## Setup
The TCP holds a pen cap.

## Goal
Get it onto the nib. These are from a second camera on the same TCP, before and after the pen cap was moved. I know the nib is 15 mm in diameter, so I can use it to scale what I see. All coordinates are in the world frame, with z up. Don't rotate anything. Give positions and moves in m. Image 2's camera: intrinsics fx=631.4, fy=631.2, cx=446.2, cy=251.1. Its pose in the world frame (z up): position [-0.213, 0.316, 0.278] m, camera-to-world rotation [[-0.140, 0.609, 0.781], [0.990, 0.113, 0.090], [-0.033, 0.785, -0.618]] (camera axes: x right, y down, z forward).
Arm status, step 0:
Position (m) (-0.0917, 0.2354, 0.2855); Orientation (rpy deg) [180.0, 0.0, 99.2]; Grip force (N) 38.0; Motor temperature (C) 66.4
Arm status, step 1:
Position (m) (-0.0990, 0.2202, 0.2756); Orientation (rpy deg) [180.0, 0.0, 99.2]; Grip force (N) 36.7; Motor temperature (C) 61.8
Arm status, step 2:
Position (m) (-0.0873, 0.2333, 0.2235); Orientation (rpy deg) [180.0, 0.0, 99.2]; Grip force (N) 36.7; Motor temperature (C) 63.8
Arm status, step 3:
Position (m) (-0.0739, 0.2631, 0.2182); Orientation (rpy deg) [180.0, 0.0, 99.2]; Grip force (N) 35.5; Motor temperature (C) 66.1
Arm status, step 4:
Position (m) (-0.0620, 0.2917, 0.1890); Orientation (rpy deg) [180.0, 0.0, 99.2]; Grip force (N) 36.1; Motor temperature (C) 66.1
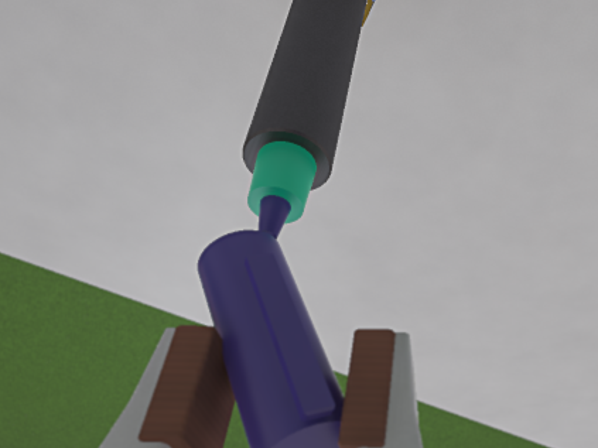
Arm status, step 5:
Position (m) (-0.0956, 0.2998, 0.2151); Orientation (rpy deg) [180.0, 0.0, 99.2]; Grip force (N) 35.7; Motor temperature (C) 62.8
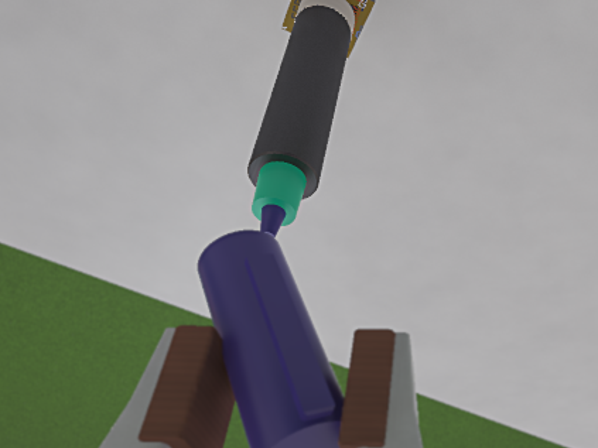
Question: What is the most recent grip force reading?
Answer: 35.7 N
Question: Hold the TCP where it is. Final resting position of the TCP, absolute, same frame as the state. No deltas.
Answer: (-0.0956, 0.2998, 0.2151)
